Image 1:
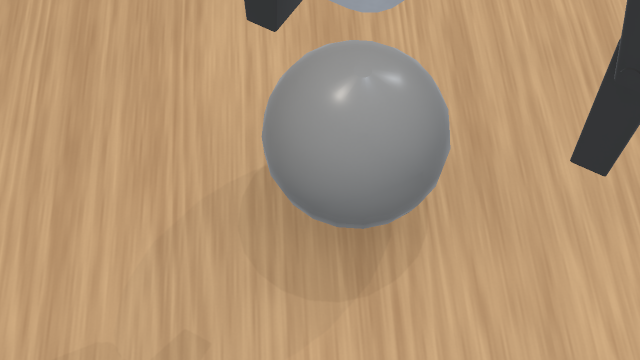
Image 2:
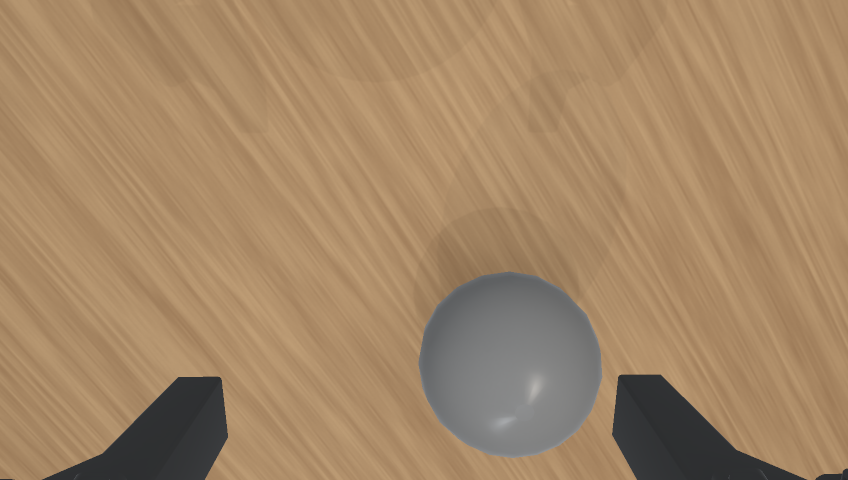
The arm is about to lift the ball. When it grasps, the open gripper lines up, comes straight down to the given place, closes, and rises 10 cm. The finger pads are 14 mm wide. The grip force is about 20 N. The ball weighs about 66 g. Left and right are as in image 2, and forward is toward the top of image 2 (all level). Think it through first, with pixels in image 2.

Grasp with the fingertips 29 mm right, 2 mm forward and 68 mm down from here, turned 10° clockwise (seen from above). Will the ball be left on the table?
Open fingertips: (393, 257) and (629, 296)
Their height above the table: 34 mm
Way in: clear.
The fingers overlap it by 14 mm from their tips.
They only catch its edge, so the first finger pushes it aside.
Answer: Yes
